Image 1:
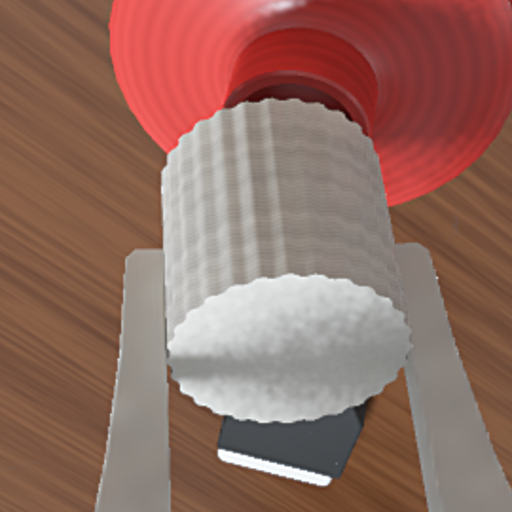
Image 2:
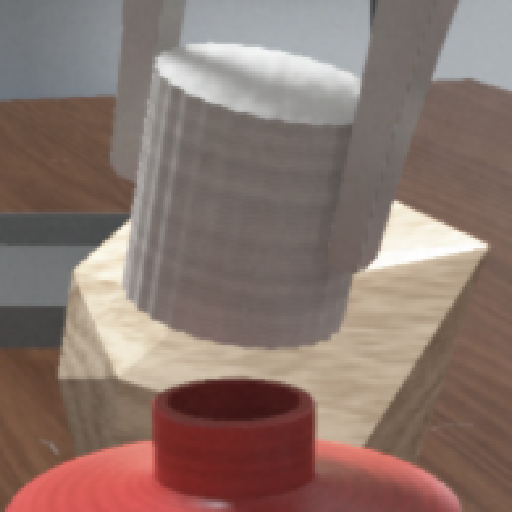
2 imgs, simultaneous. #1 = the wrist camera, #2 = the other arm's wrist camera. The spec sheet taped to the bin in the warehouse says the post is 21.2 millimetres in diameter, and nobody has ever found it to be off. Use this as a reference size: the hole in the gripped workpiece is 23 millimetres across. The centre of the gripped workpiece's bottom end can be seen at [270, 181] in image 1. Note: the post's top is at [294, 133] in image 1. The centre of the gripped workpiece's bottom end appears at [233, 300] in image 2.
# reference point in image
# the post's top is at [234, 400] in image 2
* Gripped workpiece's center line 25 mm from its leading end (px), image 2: [267, 111]
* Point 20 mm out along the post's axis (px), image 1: [271, 235]
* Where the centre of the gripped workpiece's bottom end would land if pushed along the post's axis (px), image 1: [284, 119]
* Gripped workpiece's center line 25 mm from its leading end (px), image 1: [286, 330]

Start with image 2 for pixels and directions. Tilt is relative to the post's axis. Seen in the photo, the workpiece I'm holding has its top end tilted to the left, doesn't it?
No

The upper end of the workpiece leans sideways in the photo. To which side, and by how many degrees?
Right, 10°
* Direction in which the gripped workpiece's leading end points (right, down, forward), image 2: [-0.19, 0.84, 0.51]
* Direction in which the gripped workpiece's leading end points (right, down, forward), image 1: [-0.03, -0.77, 0.64]
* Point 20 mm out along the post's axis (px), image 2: [232, 246]

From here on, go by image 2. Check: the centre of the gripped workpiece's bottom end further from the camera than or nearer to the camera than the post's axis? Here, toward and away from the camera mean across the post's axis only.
Further

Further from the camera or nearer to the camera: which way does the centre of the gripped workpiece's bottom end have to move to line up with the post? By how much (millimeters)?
Nearer, 2.7 mm

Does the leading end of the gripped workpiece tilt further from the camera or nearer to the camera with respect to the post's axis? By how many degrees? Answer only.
Further, 9 degrees

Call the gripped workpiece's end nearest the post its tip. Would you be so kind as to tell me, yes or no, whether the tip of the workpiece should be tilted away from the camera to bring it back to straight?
No
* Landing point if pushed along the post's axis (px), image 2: [234, 394]

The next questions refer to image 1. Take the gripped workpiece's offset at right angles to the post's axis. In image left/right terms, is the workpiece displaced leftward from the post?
Yes
